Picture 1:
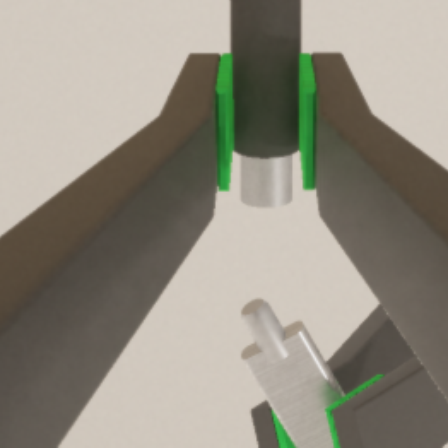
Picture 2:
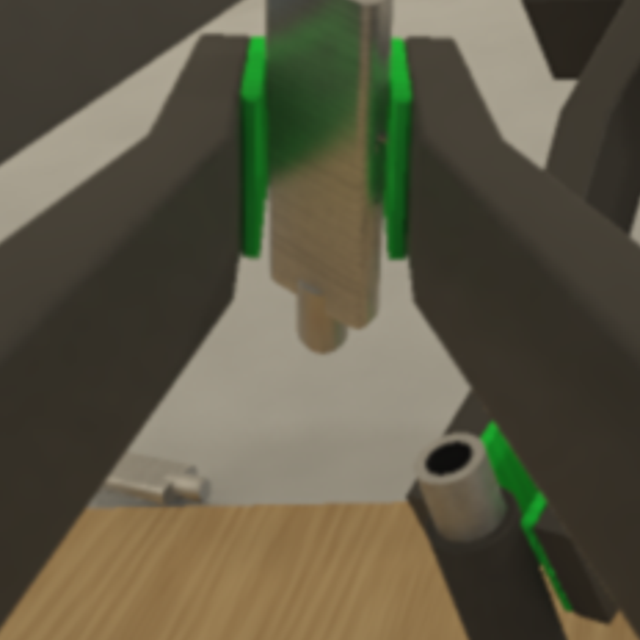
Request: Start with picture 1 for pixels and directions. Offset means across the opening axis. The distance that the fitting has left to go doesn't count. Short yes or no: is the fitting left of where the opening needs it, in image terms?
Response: Yes
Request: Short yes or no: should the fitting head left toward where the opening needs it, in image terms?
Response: No
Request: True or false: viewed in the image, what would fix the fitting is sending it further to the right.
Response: True
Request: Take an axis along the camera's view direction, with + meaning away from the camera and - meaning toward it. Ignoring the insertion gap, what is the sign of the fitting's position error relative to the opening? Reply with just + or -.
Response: +
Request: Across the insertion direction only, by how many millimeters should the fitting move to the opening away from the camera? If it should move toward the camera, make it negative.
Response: -9 mm
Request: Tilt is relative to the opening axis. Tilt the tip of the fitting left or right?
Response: Right
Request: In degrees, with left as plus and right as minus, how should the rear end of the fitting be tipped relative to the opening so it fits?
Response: +28°
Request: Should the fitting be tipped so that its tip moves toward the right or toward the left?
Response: Its tip should move toward the right.
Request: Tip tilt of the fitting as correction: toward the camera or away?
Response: As correction, the tip should be tilted 4° away from the camera.
